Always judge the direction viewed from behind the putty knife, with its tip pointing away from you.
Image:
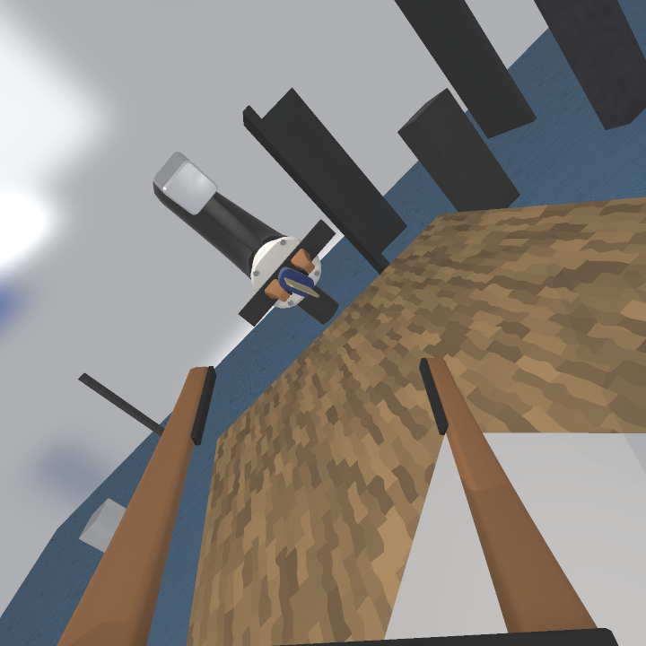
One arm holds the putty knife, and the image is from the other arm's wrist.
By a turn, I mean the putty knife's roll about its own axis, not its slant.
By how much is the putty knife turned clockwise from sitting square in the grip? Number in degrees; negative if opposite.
19
